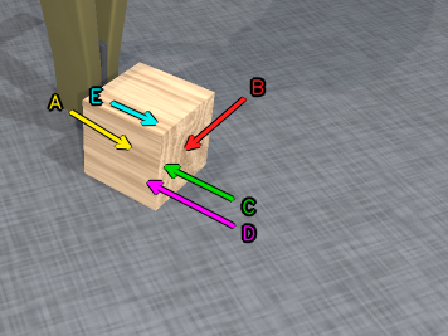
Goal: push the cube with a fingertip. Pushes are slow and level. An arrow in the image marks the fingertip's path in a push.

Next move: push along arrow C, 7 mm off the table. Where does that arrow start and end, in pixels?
From (232, 198) to (167, 167)

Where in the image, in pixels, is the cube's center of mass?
(147, 134)

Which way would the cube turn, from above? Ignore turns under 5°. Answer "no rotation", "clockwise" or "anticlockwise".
no rotation
